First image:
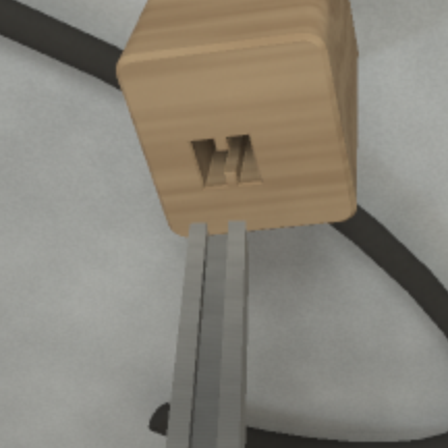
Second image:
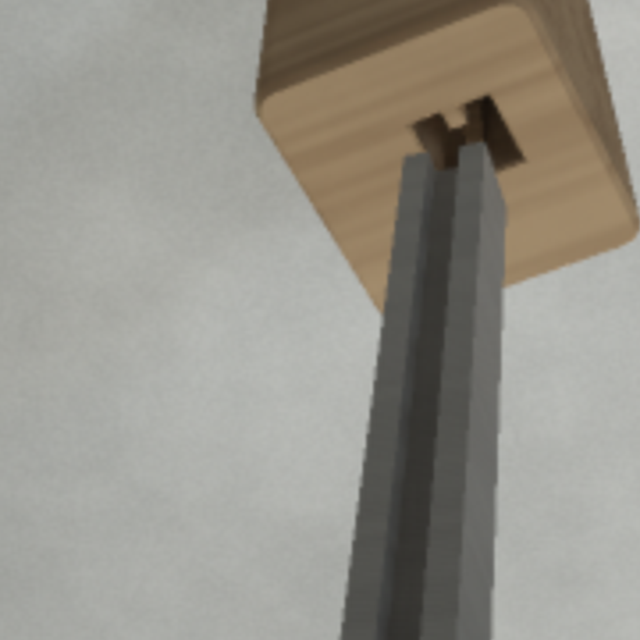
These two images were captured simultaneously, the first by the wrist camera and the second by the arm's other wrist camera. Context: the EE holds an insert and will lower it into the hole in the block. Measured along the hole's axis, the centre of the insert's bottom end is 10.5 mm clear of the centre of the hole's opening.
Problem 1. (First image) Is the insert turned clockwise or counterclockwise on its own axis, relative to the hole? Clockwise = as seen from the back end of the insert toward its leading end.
clockwise
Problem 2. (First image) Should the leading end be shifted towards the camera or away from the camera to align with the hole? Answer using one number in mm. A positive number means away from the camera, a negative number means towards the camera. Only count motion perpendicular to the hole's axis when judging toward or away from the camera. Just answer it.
-4
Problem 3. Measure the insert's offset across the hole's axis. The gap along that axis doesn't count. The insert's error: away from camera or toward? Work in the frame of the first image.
Away from the camera.
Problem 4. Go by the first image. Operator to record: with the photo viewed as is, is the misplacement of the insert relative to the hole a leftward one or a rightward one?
Rightward
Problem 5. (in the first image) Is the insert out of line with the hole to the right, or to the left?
right
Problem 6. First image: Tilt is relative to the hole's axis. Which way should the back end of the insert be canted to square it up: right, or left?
It should be canted left.
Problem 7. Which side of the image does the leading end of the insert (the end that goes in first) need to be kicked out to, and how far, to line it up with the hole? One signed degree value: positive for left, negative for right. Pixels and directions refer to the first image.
-6°
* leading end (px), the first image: [220, 240]
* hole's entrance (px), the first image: [226, 162]
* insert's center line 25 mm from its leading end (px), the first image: [209, 405]
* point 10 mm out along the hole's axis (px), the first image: [215, 210]
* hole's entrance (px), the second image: [467, 143]
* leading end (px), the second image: [455, 179]
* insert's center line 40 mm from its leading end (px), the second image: [419, 613]
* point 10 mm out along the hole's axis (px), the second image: [473, 215]
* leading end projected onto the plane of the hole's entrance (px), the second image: [450, 104]
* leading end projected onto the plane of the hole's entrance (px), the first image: [230, 189]
